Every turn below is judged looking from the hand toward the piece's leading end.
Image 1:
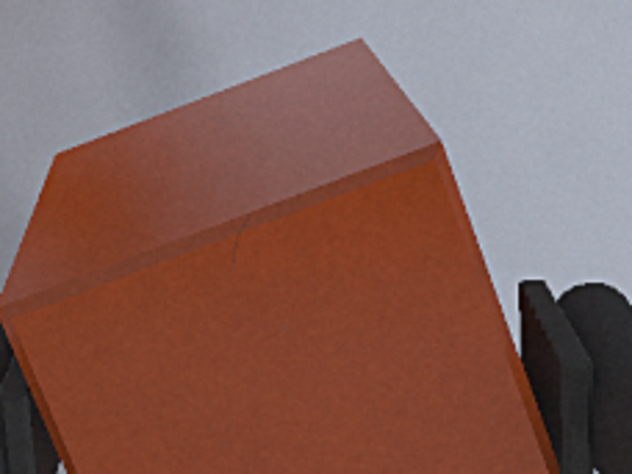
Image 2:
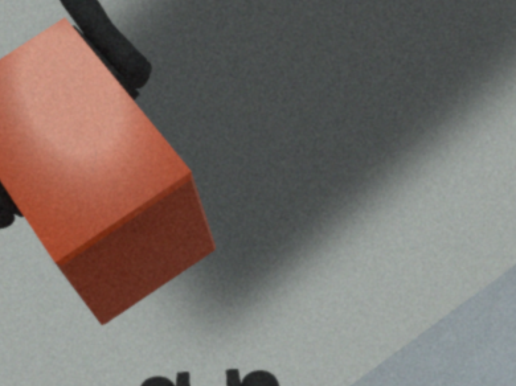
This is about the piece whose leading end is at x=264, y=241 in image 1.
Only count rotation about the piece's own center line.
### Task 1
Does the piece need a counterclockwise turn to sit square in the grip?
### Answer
No

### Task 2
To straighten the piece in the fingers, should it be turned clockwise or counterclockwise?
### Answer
Clockwise

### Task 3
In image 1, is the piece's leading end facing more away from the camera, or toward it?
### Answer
Away
